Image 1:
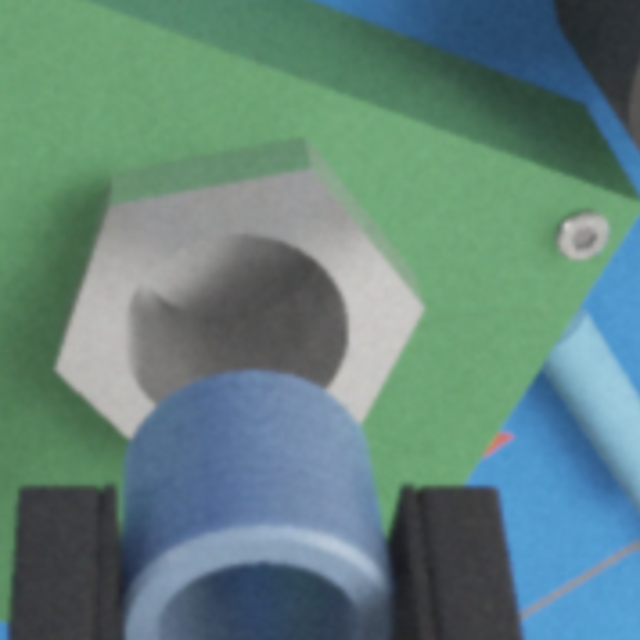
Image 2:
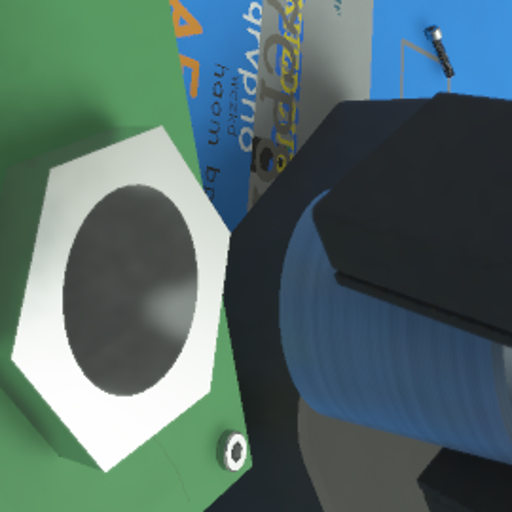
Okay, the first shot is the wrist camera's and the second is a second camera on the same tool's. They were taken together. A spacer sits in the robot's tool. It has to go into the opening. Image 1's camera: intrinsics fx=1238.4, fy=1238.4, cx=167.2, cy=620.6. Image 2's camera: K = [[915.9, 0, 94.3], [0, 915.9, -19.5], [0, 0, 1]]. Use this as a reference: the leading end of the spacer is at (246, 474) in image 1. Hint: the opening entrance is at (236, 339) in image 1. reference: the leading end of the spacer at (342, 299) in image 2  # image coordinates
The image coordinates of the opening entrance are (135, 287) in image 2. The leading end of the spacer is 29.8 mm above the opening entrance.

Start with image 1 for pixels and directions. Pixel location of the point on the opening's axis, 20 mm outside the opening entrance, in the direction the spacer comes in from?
(243, 437)
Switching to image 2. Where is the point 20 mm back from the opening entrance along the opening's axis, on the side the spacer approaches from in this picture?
(260, 305)
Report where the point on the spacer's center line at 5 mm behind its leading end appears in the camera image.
(382, 305)
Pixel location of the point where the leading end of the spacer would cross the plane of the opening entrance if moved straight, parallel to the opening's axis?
(145, 273)
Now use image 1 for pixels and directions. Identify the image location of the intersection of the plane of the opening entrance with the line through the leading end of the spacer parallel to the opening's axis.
(234, 320)
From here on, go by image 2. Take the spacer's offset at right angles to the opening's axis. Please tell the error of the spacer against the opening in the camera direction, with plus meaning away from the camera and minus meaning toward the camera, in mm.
+2 mm
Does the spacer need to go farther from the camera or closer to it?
Closer to the camera, by 2 mm.
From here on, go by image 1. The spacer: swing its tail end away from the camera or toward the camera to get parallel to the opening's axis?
Toward
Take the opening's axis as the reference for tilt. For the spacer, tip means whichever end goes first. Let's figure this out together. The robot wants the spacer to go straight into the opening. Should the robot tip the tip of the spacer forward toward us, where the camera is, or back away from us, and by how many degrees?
Back away from us, 2 degrees.
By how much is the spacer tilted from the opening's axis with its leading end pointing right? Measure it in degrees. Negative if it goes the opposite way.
0
